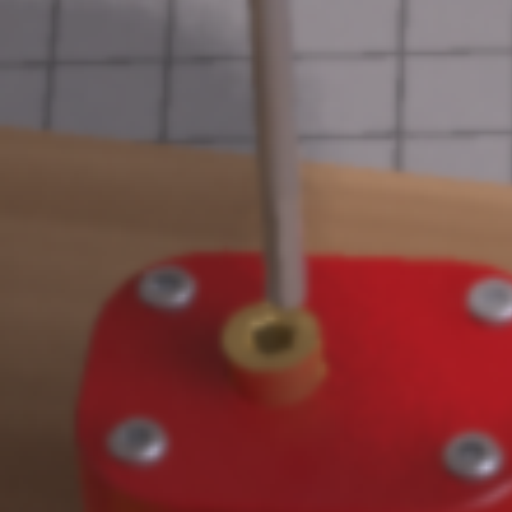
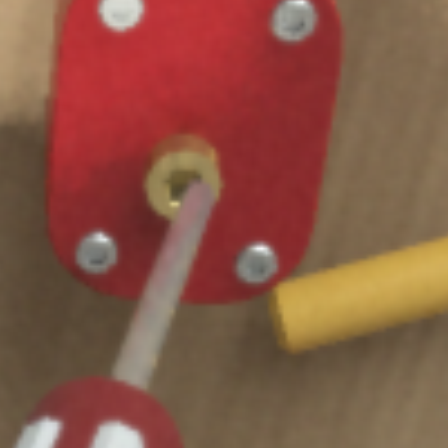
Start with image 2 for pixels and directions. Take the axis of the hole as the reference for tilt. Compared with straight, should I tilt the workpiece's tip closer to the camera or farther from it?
Closer to the camera.
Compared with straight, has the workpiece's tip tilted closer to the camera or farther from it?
Farther from the camera.
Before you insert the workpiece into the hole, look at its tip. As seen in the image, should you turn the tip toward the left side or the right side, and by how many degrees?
The left side, 12 degrees
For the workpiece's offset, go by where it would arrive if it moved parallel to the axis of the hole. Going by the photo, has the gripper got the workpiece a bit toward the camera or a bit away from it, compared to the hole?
A bit toward the camera, 1.4 mm.
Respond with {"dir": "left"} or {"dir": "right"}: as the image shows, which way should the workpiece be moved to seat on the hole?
{"dir": "left"}
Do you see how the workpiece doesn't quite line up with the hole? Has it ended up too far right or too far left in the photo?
It's ended up too far right.
